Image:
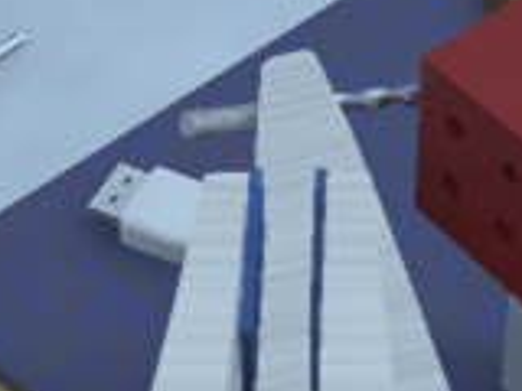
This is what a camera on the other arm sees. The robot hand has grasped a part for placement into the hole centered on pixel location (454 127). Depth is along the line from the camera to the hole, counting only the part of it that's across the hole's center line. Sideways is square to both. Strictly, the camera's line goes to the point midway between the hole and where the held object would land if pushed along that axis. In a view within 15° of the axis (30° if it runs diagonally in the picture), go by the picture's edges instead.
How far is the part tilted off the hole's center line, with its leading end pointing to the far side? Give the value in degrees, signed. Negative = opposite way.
+25
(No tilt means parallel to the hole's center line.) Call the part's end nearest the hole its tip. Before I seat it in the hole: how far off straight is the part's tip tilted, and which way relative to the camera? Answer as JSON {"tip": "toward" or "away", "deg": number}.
{"tip": "away", "deg": 25}
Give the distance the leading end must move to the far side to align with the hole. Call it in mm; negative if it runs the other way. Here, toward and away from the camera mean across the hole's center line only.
-4.7
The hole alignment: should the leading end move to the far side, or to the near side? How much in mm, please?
Near side, 4.7 mm
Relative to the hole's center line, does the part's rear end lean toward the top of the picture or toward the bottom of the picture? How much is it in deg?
Up, 15°
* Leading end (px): (413, 96)
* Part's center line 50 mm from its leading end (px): (203, 122)
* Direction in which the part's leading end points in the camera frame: [0.64, -0.01, 0.77]
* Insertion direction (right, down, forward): [0.76, -0.41, 0.50]
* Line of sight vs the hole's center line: 61°
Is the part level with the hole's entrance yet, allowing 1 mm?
Yes
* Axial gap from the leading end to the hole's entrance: 1.0 mm
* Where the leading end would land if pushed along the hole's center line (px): (418, 93)
